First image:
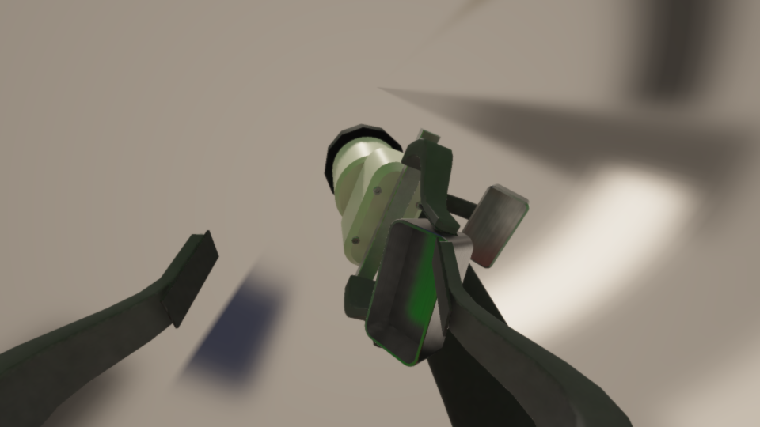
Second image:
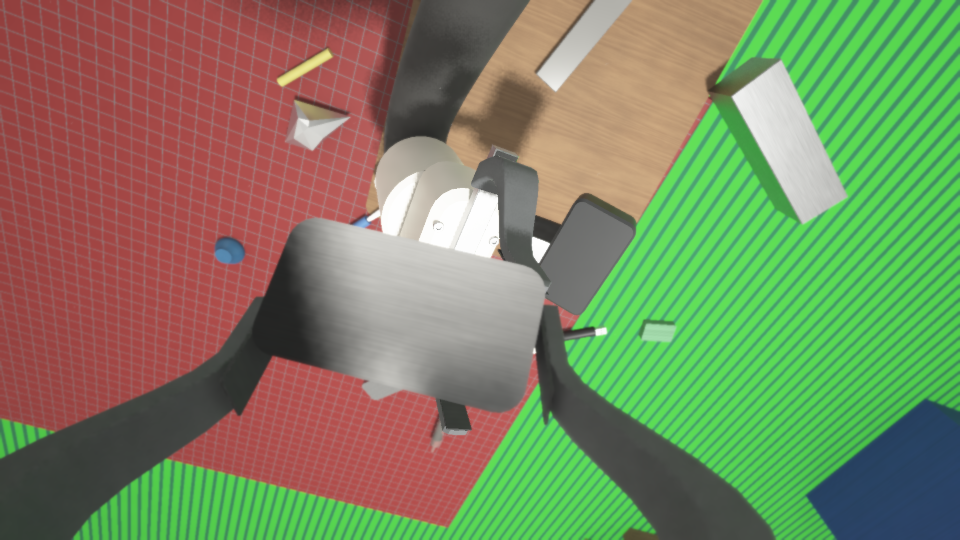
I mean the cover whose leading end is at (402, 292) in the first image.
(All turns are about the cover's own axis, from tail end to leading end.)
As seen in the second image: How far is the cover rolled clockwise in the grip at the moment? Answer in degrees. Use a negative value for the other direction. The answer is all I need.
12
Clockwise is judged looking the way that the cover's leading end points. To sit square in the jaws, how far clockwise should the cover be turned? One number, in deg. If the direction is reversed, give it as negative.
-12
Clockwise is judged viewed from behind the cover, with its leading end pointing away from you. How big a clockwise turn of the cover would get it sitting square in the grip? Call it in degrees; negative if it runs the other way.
-12
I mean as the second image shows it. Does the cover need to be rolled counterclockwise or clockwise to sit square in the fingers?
counterclockwise
